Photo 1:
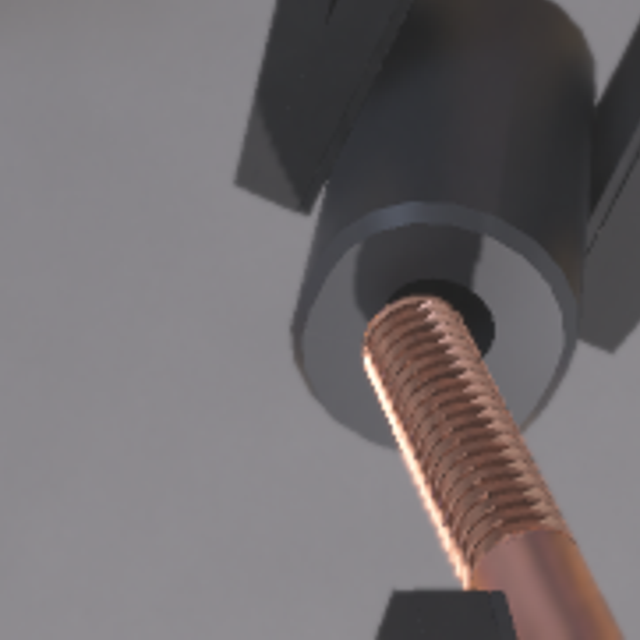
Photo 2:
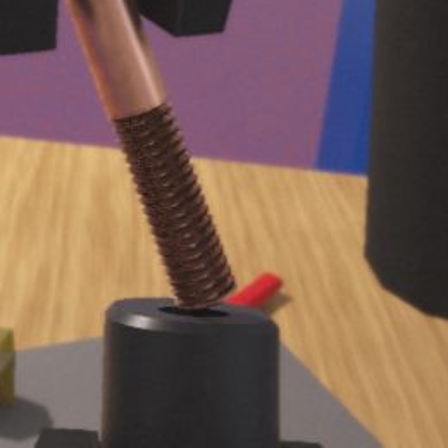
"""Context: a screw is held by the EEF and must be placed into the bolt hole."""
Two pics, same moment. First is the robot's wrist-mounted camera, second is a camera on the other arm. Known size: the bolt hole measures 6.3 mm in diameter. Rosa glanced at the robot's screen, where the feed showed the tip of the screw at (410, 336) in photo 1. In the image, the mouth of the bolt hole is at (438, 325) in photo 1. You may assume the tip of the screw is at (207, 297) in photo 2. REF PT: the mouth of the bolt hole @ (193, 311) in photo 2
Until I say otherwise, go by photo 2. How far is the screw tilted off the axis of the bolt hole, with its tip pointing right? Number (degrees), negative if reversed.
20
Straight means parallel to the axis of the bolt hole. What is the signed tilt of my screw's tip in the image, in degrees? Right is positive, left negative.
20°
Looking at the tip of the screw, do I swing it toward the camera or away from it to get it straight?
Toward
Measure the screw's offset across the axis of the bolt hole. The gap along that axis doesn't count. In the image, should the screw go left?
Yes
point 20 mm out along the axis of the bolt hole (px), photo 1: (395, 600)
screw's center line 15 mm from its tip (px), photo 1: (504, 532)
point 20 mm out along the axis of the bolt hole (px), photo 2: (196, 85)
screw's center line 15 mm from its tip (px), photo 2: (150, 139)
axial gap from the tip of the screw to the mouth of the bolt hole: 1.2 mm
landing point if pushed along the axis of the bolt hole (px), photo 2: (207, 311)
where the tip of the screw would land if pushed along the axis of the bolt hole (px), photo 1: (413, 322)
